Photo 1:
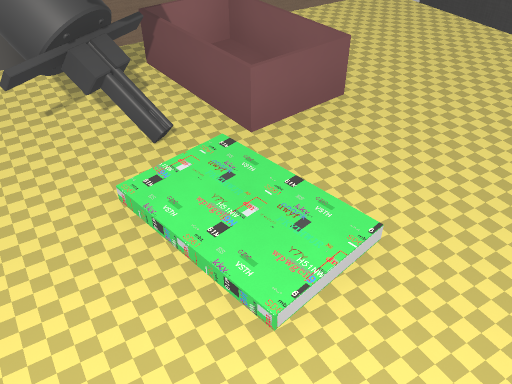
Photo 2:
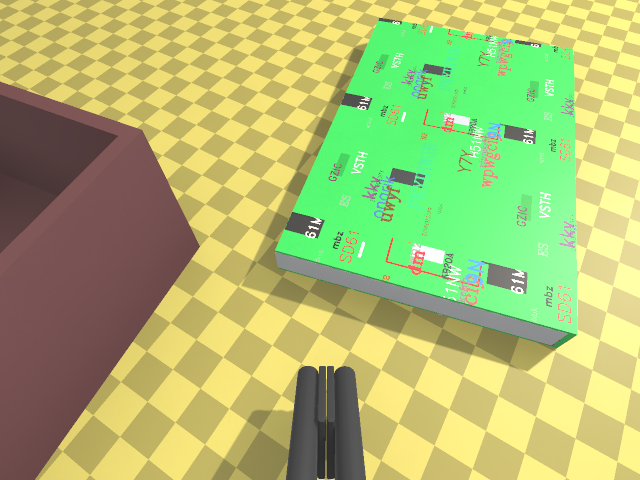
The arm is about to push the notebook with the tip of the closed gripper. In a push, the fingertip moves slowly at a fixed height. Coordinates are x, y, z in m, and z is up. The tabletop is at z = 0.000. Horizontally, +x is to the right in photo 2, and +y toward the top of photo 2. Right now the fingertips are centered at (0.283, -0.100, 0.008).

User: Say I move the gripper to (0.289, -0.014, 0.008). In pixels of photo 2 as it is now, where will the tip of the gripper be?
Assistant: (339, 159)

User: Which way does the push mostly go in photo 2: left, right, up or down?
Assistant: up

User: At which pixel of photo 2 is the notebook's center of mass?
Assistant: (446, 143)

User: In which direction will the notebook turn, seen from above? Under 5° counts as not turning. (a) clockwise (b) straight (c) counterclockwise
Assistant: a
